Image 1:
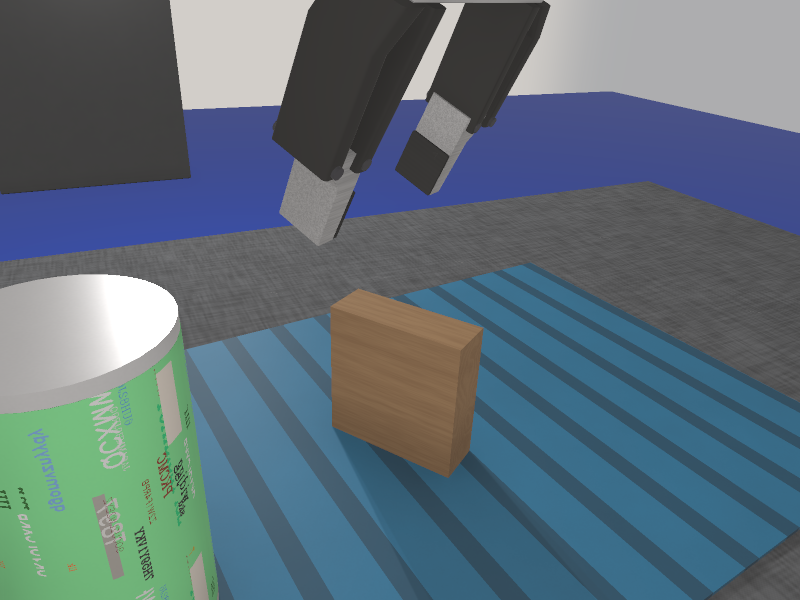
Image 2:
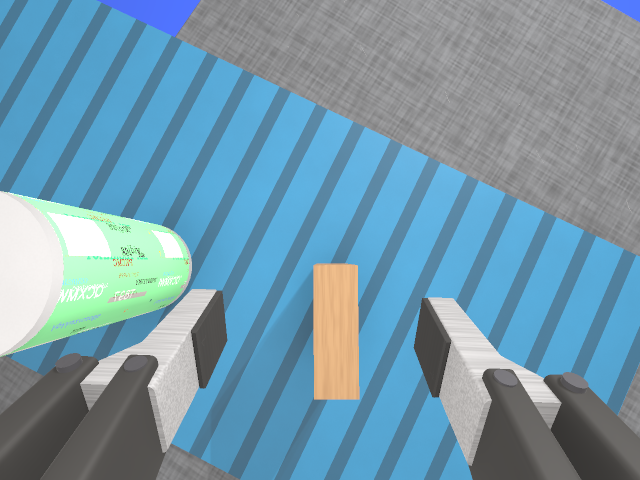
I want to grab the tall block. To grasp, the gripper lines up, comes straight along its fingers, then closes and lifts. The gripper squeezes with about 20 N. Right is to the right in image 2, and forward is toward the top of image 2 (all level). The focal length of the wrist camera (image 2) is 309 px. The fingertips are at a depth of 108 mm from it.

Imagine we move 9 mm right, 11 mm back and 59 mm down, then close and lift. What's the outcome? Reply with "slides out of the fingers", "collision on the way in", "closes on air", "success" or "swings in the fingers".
success

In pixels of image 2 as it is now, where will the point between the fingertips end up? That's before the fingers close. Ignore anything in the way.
[337, 318]

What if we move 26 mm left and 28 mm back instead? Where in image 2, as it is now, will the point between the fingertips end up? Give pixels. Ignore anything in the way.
[246, 402]

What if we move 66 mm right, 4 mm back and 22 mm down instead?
[480, 319]

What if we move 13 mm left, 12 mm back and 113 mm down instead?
[304, 306]

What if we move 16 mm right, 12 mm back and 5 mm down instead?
[364, 349]

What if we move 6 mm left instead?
[303, 319]

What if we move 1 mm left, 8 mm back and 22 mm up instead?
[316, 365]

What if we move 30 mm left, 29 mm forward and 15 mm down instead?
[246, 240]

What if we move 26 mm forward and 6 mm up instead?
[320, 243]
